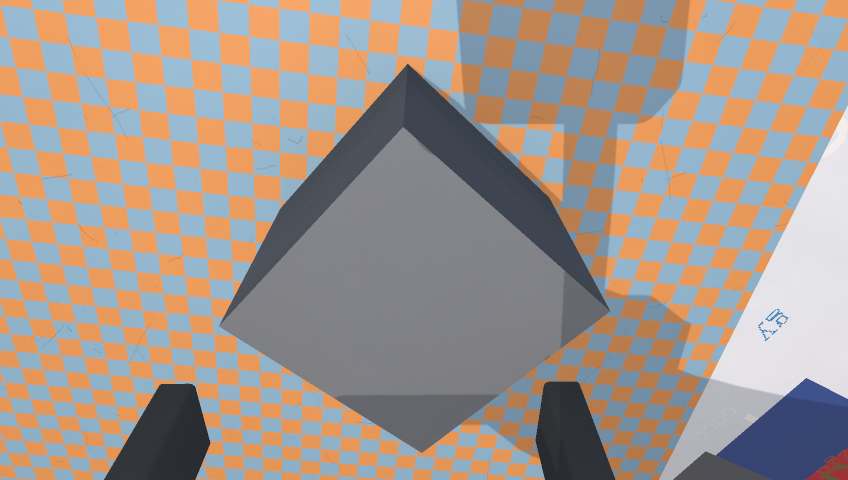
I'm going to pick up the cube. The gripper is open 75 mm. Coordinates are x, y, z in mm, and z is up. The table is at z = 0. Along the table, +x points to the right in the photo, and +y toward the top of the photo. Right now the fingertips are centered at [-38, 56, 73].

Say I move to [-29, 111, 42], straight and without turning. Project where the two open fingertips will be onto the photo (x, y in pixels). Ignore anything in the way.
[243, 129] and [576, 129]

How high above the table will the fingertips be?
42 mm

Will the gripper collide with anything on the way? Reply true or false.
true
